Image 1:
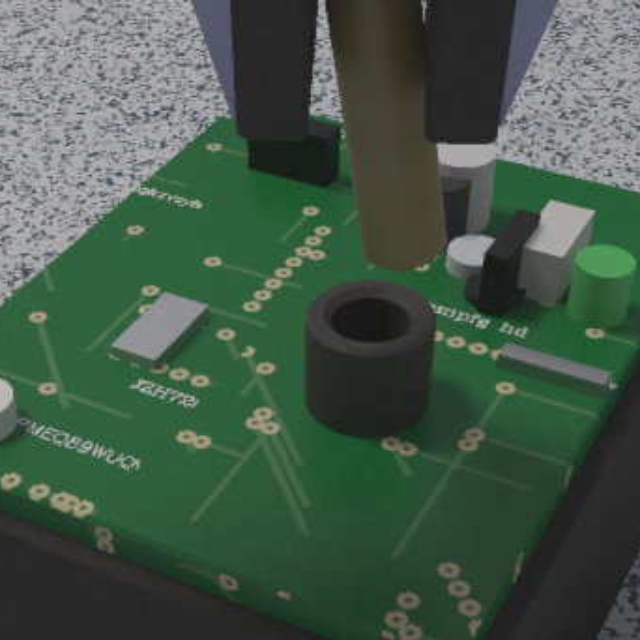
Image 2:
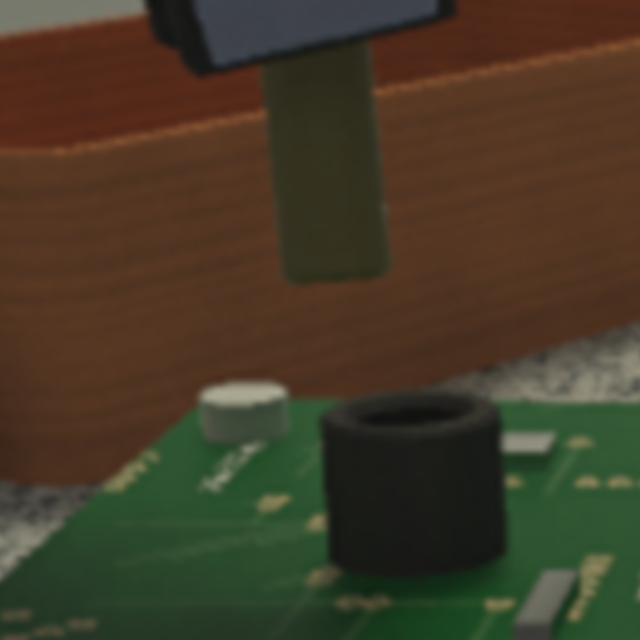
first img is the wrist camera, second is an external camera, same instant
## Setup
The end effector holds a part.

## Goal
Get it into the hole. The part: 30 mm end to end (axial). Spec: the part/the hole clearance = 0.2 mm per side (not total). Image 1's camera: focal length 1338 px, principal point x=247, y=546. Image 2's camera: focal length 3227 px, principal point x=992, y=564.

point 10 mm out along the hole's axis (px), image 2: x=400, y=263
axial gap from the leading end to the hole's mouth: 10 mm
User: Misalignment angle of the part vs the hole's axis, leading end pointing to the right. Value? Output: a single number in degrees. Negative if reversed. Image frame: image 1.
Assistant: 10
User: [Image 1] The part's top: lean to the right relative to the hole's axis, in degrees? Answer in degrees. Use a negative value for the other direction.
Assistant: -10
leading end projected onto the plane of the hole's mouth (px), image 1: x=398, y=344
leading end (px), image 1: x=405, y=251
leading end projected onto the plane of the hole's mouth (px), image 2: x=347, y=426
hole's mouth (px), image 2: x=410, y=410
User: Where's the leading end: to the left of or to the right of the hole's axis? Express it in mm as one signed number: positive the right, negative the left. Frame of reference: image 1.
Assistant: 3
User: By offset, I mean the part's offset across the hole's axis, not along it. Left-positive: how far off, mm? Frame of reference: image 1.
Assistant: -3 mm
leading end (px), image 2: x=337, y=280
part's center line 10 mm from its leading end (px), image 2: x=322, y=125
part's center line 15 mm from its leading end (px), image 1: x=384, y=84
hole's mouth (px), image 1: x=371, y=314
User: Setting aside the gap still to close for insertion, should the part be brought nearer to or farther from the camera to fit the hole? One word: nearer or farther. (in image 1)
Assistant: farther
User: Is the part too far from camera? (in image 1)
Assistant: No
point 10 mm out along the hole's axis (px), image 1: x=376, y=218
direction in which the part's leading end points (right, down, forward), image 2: [0.07, 0.99, 0.14]
